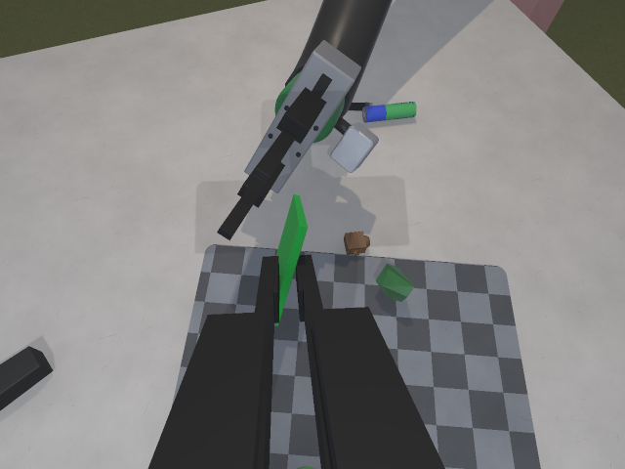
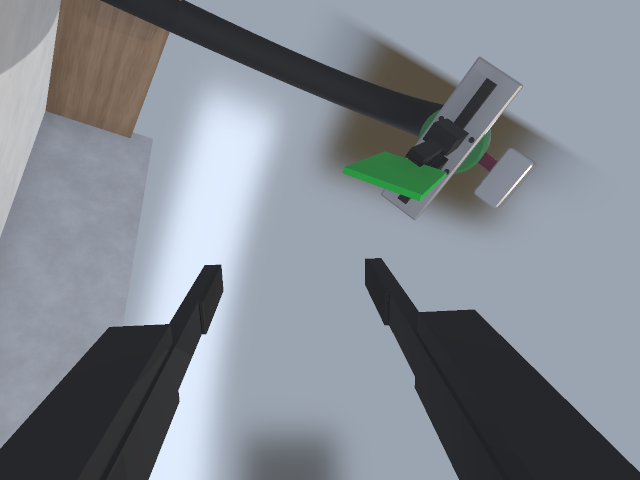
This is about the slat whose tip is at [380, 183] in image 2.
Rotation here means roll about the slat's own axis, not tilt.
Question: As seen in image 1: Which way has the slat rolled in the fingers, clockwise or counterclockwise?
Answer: Clockwise
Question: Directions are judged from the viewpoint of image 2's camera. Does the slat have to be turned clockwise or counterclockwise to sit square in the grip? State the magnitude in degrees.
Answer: Clockwise, 18°
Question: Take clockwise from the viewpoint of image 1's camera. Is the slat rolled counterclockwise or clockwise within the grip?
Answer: Clockwise
